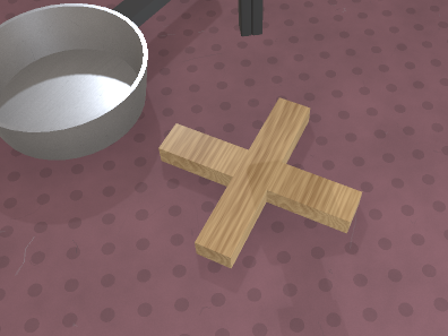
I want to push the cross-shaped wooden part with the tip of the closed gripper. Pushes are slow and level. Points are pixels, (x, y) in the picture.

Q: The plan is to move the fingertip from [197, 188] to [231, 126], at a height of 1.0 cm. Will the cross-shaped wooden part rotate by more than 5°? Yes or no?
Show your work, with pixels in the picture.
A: In the picture, it goes mostly up.
The center of mass is at [257, 175].
The push's line passes left of the center of mass.
Pushing up, left of the center of mass, turns it clockwise.
Answer: Yes
